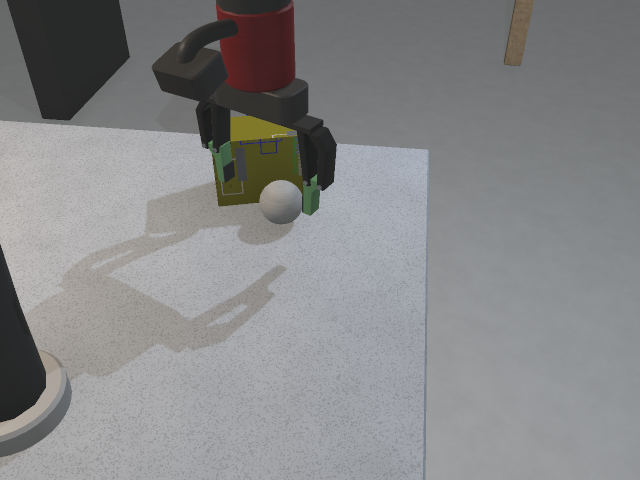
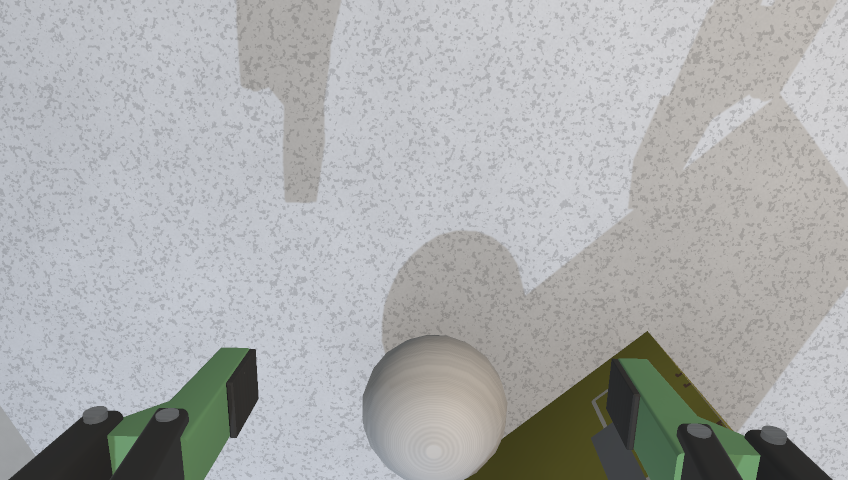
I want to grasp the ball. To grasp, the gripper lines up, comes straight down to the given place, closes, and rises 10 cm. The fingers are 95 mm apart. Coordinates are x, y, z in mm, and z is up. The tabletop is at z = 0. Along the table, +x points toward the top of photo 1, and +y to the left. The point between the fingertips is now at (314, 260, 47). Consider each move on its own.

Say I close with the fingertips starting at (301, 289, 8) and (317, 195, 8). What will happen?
A finger catches its edge, and pushes it aside.

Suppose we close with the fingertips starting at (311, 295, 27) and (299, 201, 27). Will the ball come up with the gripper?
No

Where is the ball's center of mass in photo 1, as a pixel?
(281, 202)
